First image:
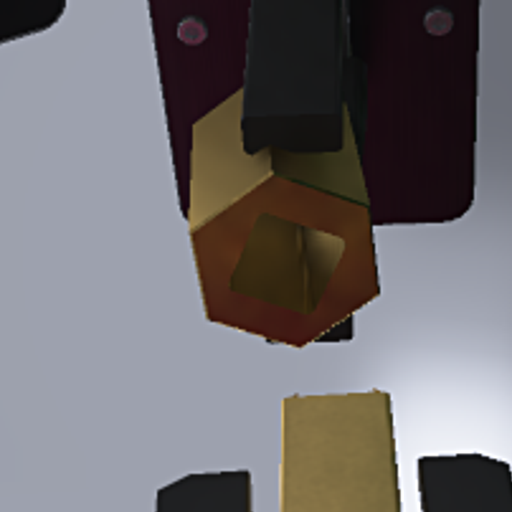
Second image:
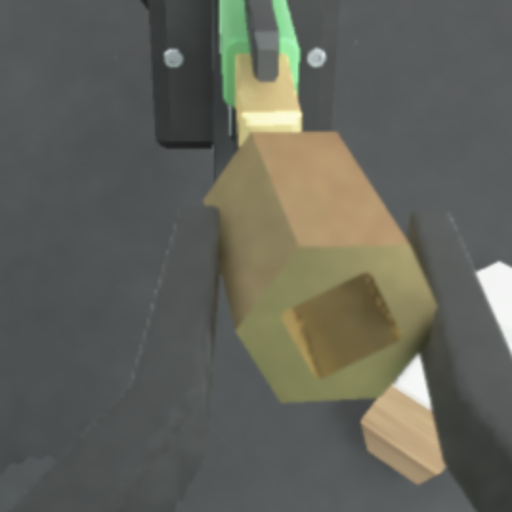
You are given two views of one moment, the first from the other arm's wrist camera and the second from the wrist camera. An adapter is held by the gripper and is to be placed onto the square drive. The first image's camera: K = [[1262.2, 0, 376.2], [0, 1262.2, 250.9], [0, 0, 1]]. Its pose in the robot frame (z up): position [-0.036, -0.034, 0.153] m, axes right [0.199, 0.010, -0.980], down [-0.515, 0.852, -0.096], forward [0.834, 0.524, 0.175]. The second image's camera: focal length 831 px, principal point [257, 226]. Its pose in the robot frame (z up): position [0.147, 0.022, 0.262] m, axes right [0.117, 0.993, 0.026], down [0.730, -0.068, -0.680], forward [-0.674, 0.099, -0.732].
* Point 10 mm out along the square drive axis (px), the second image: [275, 174]
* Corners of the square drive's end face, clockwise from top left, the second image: [246, 121], [296, 120], [294, 165], [246, 165]

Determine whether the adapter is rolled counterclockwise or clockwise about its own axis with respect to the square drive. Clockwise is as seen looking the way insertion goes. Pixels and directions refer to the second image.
Counterclockwise

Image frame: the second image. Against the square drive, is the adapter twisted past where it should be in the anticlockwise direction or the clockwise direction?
anticlockwise
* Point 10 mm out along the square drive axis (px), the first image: [334, 351]

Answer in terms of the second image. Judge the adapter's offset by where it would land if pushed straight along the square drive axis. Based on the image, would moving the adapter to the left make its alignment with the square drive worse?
No

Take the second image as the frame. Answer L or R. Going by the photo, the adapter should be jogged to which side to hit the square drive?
L
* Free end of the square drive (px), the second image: [271, 143]
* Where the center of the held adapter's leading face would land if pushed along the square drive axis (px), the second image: [273, 117]

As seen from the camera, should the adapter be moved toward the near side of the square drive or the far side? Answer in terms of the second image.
far

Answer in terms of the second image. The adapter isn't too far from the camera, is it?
No, it isn't.

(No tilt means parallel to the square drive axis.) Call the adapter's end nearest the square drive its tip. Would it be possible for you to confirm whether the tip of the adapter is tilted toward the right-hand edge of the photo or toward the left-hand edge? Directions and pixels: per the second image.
It is tilted toward the left-hand edge.

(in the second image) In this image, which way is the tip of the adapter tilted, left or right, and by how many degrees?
Left, 6.9 degrees
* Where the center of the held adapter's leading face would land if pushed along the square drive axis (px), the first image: [286, 427]
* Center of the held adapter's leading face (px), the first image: [286, 265]
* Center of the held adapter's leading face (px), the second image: [286, 198]
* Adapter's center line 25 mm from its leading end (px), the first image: [277, 165]
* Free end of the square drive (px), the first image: [337, 423]

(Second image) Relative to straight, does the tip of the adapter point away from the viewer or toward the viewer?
away

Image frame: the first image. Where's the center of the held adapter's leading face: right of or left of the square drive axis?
Left

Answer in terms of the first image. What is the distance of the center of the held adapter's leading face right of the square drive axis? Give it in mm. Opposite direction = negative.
-4.5
